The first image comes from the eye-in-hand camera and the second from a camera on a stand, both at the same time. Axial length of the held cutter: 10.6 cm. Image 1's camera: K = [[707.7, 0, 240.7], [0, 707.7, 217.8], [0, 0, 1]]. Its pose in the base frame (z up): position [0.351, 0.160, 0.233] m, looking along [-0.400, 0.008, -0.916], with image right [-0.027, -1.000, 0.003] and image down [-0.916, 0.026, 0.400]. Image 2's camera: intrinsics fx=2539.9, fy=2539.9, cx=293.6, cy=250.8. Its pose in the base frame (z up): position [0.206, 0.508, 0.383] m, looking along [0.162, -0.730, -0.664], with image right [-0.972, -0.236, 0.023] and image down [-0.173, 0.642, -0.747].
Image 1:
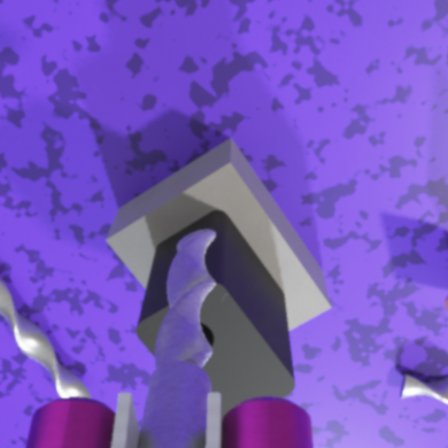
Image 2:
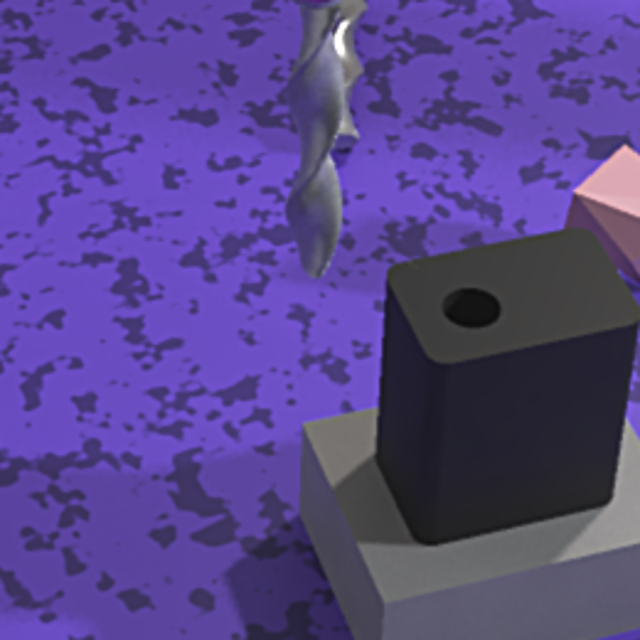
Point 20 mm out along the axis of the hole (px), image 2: (479, 223)
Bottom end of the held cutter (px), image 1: (196, 240)
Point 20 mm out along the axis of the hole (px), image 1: (189, 385)
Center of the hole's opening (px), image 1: (194, 338)
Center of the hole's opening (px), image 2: (471, 308)
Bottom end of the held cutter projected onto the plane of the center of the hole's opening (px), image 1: (196, 236)
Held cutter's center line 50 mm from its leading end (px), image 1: (183, 355)
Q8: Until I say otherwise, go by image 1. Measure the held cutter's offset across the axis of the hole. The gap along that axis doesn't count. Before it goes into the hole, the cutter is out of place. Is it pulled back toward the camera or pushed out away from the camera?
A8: Pulled back
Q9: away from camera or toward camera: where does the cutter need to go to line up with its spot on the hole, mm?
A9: away from camera, 29.9 mm
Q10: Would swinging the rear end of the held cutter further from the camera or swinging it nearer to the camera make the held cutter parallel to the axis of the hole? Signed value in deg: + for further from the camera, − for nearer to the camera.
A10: 1
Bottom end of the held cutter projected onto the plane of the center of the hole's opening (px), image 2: (311, 270)
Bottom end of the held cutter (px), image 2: (312, 259)
